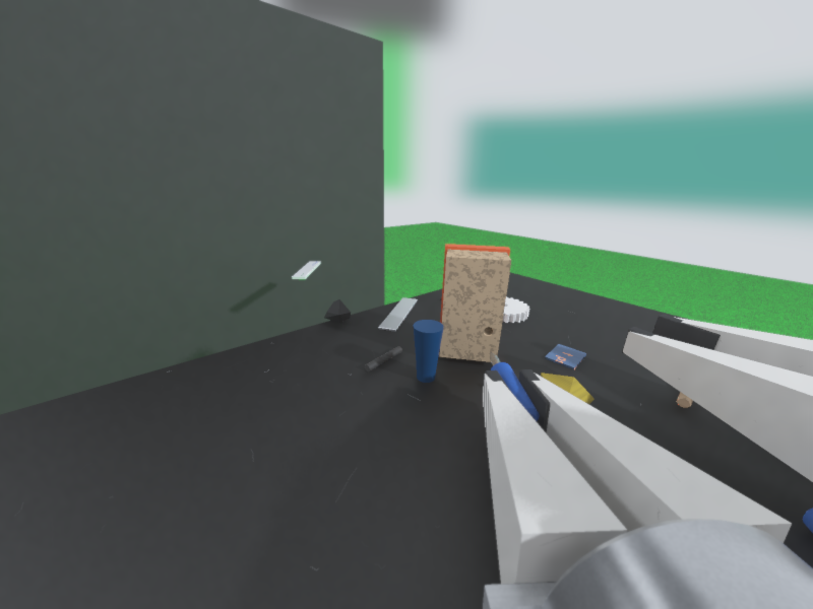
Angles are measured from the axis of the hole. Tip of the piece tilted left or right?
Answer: Left
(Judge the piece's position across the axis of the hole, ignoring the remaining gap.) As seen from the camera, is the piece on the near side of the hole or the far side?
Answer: far
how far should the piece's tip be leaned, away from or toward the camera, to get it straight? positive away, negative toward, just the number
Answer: +3.5°
